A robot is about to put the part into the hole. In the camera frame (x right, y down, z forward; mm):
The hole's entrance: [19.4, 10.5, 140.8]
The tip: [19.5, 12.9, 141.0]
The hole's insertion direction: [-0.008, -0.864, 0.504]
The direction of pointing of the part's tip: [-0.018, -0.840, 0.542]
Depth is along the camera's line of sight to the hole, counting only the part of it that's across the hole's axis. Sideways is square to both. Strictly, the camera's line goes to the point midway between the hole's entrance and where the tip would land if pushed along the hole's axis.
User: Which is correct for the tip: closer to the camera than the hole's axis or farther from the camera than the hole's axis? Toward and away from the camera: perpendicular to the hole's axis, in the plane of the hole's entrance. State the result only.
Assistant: Farther

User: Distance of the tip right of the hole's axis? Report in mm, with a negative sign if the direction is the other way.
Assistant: -0.1

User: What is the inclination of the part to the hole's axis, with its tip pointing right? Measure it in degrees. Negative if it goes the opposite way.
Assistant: -1

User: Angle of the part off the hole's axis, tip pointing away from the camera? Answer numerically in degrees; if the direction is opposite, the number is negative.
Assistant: 2
